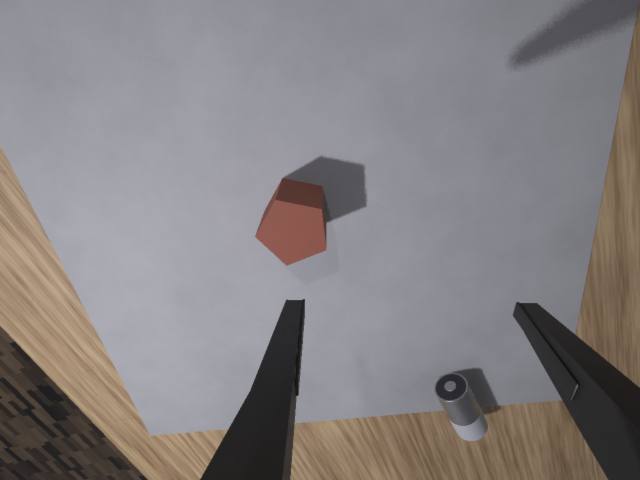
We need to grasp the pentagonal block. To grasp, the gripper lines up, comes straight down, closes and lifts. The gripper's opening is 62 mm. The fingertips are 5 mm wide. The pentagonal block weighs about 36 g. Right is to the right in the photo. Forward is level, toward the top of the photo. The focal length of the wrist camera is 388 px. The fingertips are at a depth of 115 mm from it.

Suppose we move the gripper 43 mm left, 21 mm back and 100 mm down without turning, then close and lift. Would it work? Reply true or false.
true

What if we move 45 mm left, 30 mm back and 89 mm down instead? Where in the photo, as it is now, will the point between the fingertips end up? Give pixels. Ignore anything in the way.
(287, 251)

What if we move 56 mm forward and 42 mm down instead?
(402, 92)

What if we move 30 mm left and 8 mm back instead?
(309, 326)

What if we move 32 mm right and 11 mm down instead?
(502, 286)
